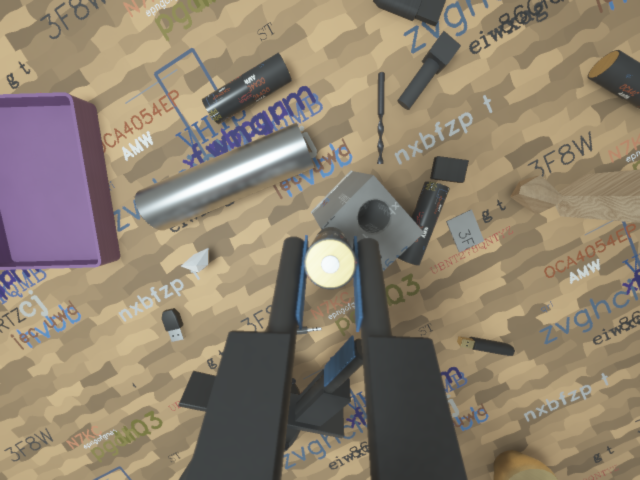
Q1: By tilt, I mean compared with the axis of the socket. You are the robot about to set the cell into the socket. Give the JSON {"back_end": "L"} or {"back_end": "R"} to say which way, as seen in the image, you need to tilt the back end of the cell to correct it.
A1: {"back_end": "R"}

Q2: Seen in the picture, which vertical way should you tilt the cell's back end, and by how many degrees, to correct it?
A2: Down, 12°

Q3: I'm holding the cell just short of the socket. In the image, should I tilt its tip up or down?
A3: Up

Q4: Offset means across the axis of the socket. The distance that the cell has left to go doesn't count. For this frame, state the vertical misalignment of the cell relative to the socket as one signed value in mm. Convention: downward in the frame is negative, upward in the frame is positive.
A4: -15 mm

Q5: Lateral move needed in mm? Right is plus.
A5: 31 mm

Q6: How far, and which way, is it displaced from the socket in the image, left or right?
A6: 31 mm left
